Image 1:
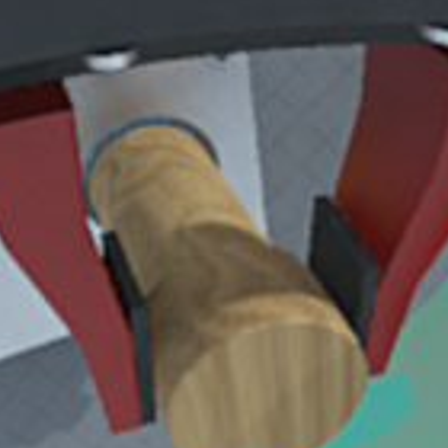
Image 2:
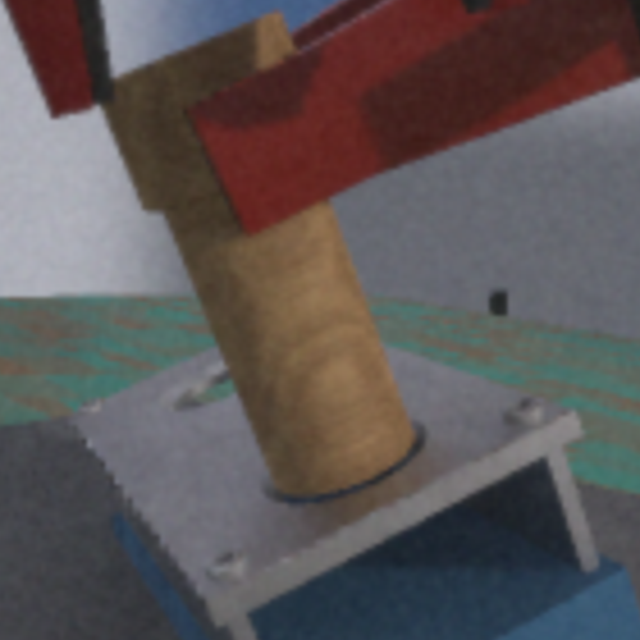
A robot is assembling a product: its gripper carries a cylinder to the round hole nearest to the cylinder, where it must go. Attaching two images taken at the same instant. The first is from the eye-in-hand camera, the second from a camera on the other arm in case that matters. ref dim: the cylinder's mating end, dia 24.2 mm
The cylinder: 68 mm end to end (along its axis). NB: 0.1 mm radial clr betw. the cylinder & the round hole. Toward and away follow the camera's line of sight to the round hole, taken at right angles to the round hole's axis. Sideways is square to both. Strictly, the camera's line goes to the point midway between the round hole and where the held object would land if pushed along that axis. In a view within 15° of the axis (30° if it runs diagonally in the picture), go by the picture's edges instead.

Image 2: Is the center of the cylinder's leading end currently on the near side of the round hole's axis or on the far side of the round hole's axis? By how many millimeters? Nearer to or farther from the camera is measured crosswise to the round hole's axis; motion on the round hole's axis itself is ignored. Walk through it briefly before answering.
Image 2: tip at (343, 457), round hole at (343, 458)
Image 1: tip at (150, 180), round hole at (150, 180)
Let g be the gap along the axis, d the offset away from image 2's camera, and s the offset to the right in image 2
s ≈ 0.0 mm
In image 2 it looks 0.2 mm out along the axis: 0.92 g + 0.38 d = 0.2
In image 1 it looks 0.0 mm across the axis (right is positive): -0.86 d + 0.51 s = 0.0
Solving: g = 0.2 mm, d = 0.0 mm
So: 0.0 mm

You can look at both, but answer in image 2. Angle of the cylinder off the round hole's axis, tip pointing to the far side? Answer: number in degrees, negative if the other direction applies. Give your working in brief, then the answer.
If it were straight, the cylinder would be seen about 68° from end-on
It's seen about 68° from end-on
Its back end leans 68 - 68 = 0°
So: 0
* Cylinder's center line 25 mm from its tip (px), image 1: (185, 242)
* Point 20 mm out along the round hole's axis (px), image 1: (177, 228)
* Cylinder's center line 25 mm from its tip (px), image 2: (289, 318)
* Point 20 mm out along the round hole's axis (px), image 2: (300, 348)
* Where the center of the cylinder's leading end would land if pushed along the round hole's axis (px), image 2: (343, 458)
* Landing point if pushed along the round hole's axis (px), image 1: (150, 179)
